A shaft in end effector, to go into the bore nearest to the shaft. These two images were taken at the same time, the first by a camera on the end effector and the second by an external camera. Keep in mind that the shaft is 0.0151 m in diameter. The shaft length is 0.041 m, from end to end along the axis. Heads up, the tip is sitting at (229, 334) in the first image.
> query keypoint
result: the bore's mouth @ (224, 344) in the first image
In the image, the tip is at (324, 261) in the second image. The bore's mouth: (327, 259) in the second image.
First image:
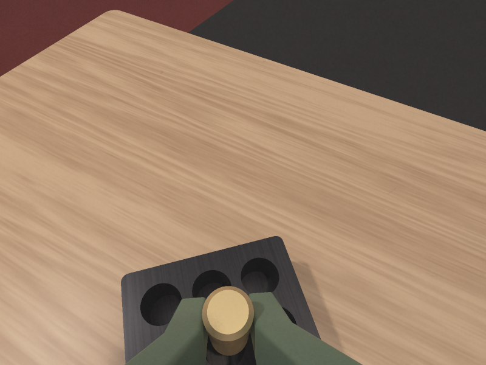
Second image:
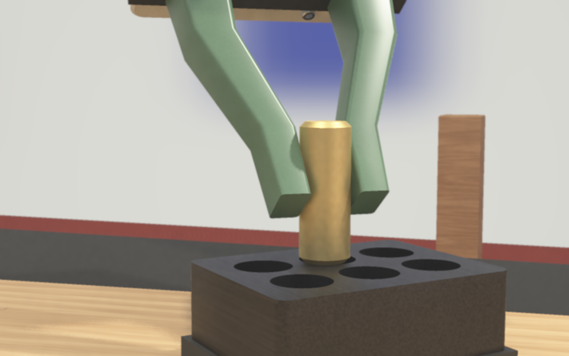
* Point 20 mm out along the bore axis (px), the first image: (222, 336)
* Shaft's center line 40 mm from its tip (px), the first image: (228, 311)
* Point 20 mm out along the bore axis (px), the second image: (327, 192)
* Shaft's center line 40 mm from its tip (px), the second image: (325, 124)
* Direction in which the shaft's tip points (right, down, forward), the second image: [0.00, 0.99, 0.10]
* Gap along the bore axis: 0.1 mm
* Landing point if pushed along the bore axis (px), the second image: (324, 261)
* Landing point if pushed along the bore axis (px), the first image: (229, 334)
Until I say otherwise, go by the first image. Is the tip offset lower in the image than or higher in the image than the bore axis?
Higher
